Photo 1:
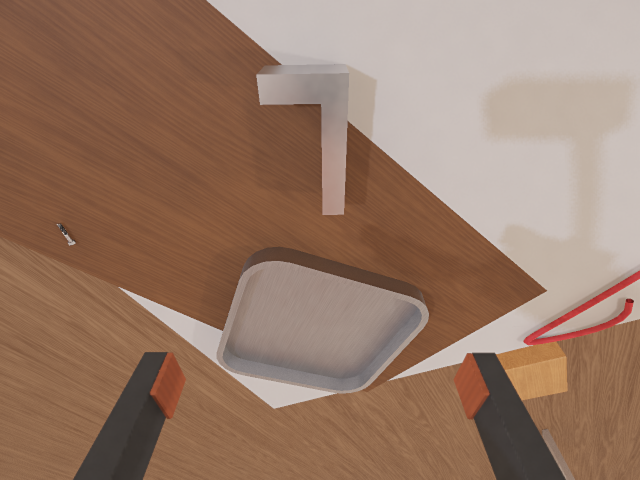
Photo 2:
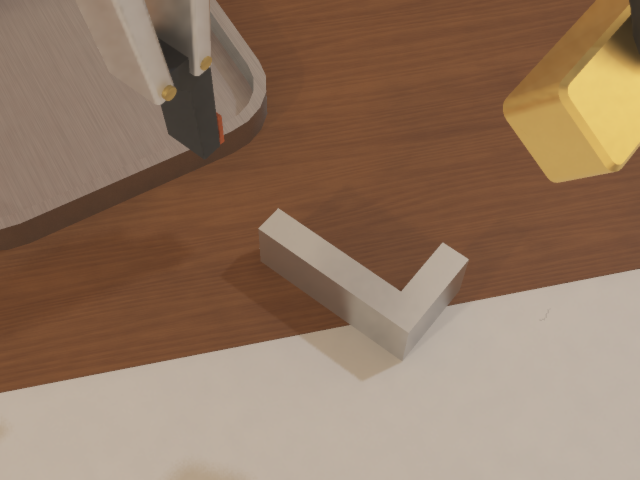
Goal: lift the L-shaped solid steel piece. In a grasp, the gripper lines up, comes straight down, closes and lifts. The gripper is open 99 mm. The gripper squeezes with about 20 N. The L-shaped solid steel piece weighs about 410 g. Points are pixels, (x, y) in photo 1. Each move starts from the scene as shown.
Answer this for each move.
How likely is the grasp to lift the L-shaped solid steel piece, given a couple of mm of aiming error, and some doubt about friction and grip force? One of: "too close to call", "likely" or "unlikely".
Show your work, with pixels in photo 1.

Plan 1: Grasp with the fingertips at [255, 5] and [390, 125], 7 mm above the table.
Way in: clear.
The fingers overlap it by 23 mm from their tips.
They meet a corner or a slope.
That's too steep for friction to hold.
Answer: unlikely

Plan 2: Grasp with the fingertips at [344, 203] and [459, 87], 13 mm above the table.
Way in: a finger hits the L-shaped solid steel piece at [342, 214].
Answer: unlikely
